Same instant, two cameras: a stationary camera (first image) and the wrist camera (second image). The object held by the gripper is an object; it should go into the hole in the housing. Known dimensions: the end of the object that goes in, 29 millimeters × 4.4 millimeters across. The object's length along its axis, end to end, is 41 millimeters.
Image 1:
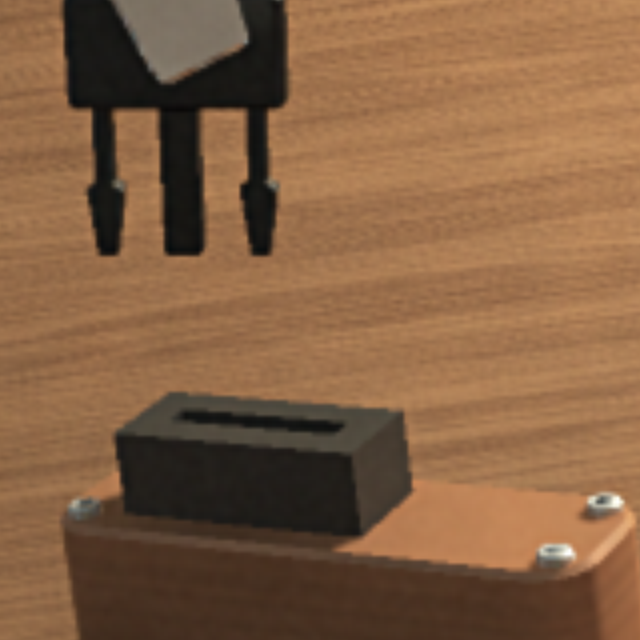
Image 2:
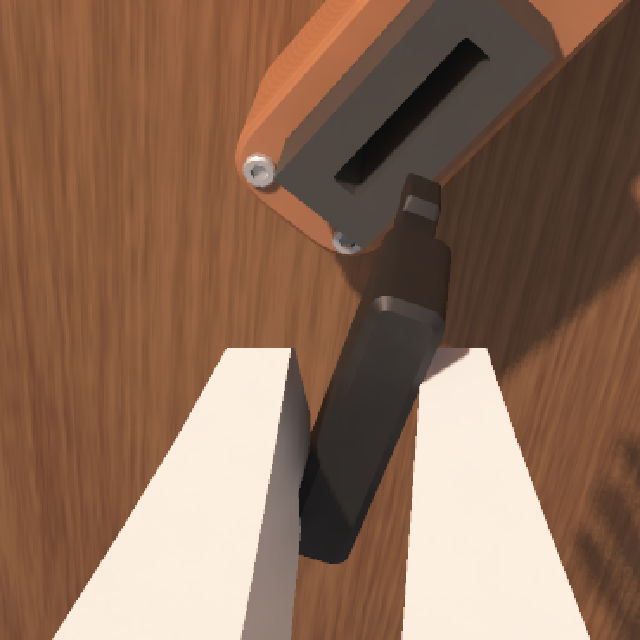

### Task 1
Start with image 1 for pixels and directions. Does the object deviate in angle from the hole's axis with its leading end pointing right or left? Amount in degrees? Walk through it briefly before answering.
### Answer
Leading end at [185, 252]
20 mm back along its center line: [179, 123]
If it were straight, that would be at [168, 125]
The difference has a component of 11.8 px right
At about 6.72 px/mm, that's 11.8 / 6.72 = 1.8 mm
Its tail end leans asin(1.8 / 20) = 5° that way, so its leading end points left
So: left, 5 deg

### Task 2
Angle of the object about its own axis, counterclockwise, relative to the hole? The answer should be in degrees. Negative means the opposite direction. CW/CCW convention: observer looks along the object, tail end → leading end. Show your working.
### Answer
Across its leading end, its midline runs from [100, 252] to [271, 252]
Matched to the hole, that would run from [112, 243] to [261, 261]
So it's rolled about 22° counterclockwise
So: 22

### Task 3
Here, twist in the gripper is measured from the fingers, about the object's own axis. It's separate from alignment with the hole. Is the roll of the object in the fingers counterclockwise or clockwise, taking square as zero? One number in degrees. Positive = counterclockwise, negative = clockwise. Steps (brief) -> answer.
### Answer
Across its leading end, its midline runs from [100, 252] to [271, 252]
Square in the fingers, that would run from [100, 261] to [269, 242]
So it's rolled about 22° clockwise
So: -22

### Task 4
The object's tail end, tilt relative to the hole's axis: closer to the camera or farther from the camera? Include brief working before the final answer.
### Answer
If it were straight, the object would be seen about 72° from end-on
It's seen about 74° from end-on
Its tail end leans 74 - 72 = 2° farther from the camera, so its leading end points closer to the camera
So: farther
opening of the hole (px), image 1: [257, 421]
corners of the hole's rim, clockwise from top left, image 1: [167, 420], [183, 408], [349, 422], [334, 434]
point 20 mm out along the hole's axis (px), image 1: [241, 298]
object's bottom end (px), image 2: [391, 268]
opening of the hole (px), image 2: [409, 120]
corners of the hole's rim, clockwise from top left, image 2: [466, 35], [492, 59], [357, 198], [331, 178]
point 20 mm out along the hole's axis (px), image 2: [400, 185]
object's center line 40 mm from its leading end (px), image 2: [357, 442]
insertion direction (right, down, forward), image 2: [-0.01, -0.63, 0.78]
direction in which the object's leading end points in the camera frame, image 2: [0.00, -0.55, 0.83]
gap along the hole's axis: 28.7 mm
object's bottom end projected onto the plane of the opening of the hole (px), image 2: [404, 167]
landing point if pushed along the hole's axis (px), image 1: [210, 429]
